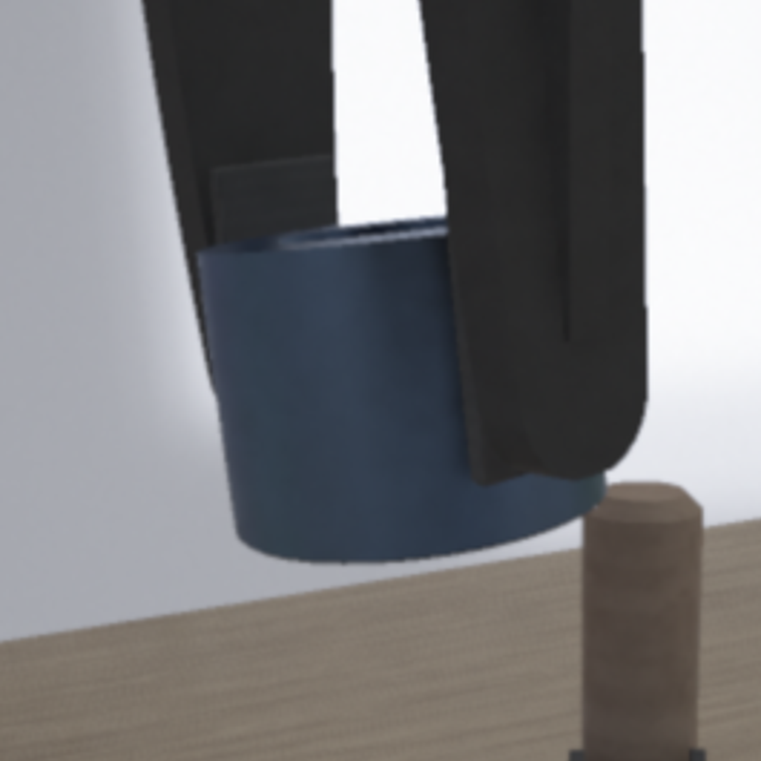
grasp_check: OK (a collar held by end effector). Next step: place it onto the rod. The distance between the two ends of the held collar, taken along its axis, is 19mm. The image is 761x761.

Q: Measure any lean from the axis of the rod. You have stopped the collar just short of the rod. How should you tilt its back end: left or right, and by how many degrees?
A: Right, 5°
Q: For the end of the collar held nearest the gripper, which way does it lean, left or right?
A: left
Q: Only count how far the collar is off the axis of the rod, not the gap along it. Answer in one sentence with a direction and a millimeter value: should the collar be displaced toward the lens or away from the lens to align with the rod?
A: It should be displaced 17.8 mm away from the lens.
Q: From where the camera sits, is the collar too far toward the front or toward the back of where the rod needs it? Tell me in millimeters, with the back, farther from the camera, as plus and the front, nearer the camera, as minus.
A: -17.8 mm
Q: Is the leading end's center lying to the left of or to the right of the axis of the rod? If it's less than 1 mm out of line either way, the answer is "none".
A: Left
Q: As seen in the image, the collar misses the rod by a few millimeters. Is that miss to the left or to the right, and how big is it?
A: To the left, 16.3 mm
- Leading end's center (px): (421, 507)
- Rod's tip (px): (643, 490)
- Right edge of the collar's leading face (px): (607, 490)
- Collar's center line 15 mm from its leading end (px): (396, 285)
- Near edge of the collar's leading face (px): (403, 563)
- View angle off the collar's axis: 76 degrees
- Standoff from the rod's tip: 3.2 mm
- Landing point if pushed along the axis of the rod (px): (422, 553)
